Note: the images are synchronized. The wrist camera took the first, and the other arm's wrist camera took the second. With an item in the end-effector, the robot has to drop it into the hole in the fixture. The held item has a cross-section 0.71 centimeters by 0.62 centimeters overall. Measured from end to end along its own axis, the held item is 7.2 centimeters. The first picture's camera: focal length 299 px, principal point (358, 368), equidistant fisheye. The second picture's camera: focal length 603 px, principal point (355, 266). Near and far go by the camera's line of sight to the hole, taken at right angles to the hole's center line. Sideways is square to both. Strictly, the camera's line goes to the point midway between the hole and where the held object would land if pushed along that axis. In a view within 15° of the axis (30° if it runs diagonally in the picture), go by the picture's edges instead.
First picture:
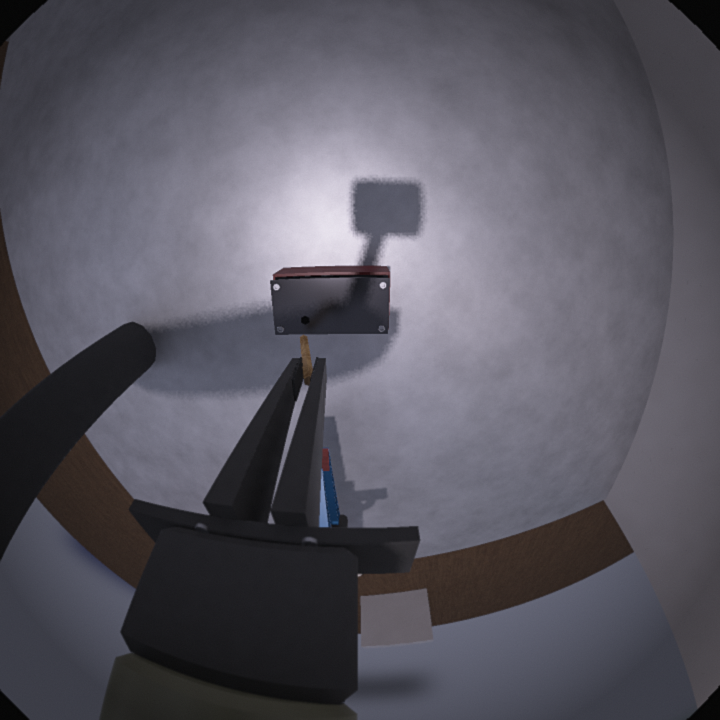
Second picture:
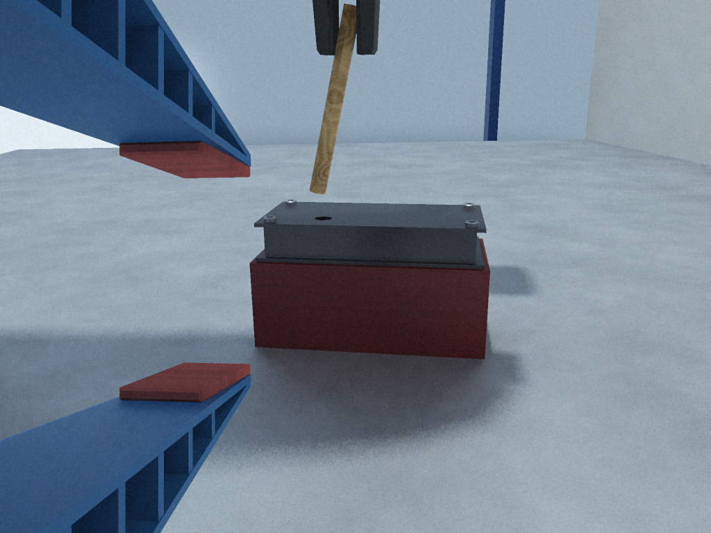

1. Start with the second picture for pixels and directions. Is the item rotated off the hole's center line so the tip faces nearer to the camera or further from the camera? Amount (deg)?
further, 1°
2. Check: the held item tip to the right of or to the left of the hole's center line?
left
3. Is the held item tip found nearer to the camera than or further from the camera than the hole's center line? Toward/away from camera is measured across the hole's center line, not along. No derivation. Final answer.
nearer
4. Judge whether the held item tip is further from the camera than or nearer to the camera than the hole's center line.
nearer
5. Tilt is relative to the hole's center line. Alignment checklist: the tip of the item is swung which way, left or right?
left
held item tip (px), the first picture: (303, 338)
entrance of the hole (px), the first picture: (305, 320)
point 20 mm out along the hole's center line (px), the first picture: (301, 328)
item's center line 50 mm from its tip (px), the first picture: (307, 365)
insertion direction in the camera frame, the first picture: [0.00, -0.46, 0.89]
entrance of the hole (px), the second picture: (323, 218)
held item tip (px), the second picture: (317, 192)
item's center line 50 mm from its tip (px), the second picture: (341, 66)
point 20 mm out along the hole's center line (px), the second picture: (322, 172)
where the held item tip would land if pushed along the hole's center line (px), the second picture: (318, 224)
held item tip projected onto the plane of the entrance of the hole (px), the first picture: (306, 332)
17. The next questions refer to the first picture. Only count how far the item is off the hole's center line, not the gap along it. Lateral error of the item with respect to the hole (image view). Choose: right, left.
Right
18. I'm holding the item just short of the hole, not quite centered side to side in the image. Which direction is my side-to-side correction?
Leftward.
